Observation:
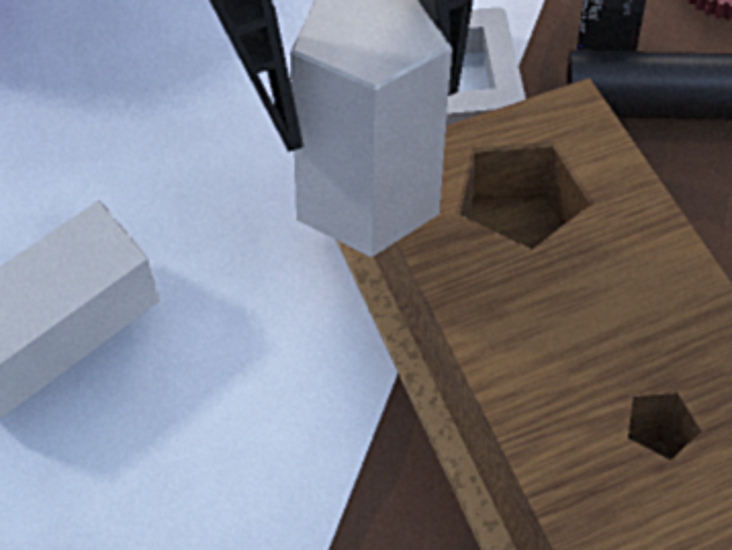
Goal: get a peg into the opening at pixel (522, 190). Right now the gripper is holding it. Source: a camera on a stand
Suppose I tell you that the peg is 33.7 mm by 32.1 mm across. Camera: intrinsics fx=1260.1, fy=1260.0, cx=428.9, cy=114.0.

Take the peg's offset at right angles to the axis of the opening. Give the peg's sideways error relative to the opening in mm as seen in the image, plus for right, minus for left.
-38.8 mm
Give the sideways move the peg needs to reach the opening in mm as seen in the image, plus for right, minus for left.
+38.8 mm
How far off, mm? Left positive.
38.8 mm
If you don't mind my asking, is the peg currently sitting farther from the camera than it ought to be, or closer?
closer
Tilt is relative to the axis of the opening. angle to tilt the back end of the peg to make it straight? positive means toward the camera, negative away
+7°
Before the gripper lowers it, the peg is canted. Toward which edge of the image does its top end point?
Right
